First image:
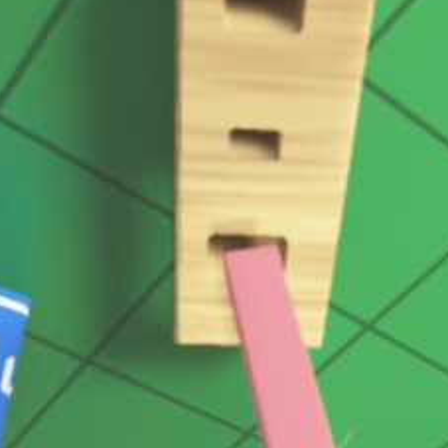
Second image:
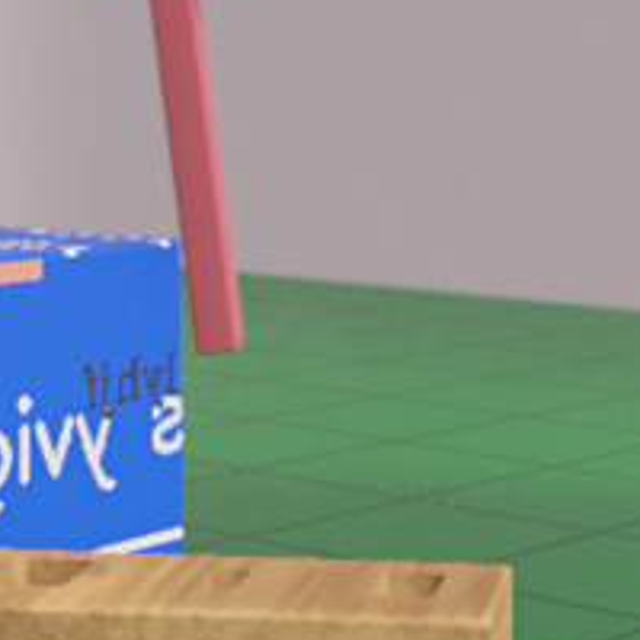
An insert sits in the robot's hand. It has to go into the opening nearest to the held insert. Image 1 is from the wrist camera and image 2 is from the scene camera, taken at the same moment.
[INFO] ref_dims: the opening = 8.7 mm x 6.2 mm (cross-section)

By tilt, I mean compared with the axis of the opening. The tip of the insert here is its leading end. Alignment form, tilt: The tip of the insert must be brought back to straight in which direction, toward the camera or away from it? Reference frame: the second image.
The tip must be brought back 7.8° toward the camera.
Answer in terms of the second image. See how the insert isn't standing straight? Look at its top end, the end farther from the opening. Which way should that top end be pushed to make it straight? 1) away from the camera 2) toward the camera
1
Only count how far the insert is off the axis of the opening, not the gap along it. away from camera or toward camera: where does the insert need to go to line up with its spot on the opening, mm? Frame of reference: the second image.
toward camera, 1.6 mm
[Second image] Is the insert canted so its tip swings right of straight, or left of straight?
Right
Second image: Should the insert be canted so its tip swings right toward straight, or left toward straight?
Left
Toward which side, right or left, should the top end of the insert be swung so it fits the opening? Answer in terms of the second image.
right
